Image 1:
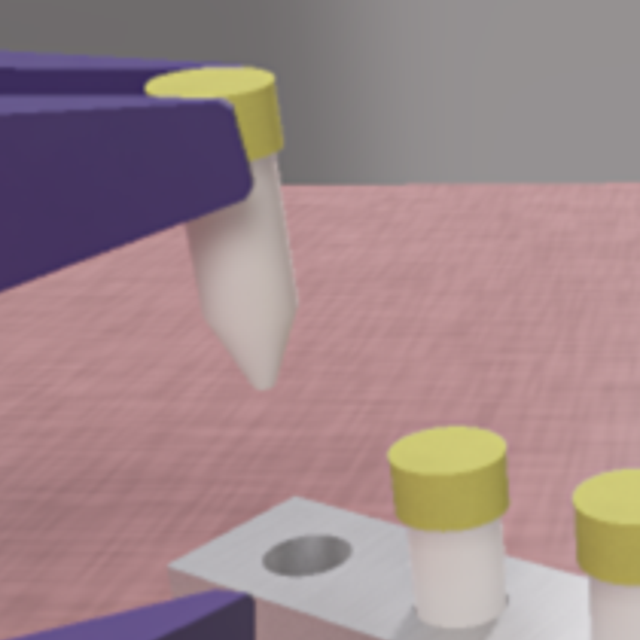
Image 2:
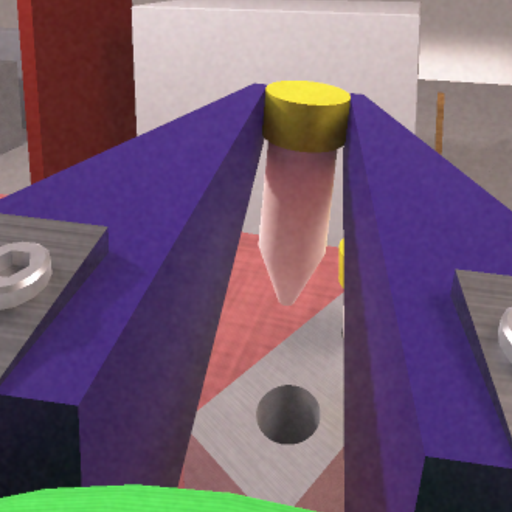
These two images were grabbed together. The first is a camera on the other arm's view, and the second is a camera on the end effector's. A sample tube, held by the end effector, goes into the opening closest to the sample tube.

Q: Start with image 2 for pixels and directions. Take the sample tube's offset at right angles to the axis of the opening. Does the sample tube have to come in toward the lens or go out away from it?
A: out
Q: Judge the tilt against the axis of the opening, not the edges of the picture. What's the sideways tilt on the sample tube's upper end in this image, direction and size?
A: Right, 5°
